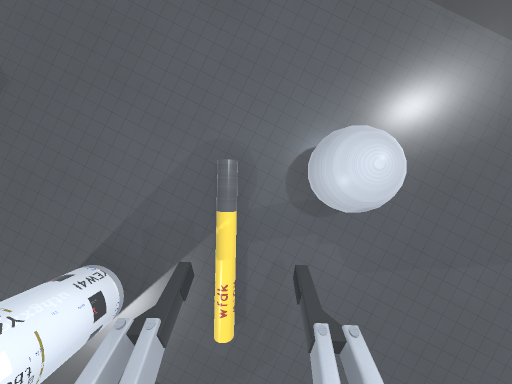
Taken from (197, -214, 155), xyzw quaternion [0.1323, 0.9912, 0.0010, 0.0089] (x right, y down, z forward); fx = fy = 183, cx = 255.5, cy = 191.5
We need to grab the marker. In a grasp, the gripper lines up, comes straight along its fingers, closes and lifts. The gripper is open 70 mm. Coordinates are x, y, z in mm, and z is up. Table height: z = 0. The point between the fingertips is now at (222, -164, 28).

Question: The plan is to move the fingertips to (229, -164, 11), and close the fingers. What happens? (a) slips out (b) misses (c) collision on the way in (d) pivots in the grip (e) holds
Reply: e
